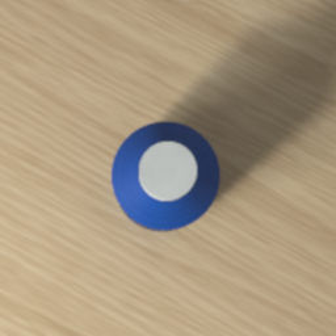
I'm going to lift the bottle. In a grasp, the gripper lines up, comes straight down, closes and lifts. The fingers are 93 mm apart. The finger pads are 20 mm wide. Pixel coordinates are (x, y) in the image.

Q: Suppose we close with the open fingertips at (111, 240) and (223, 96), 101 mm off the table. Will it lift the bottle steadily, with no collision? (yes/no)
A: yes
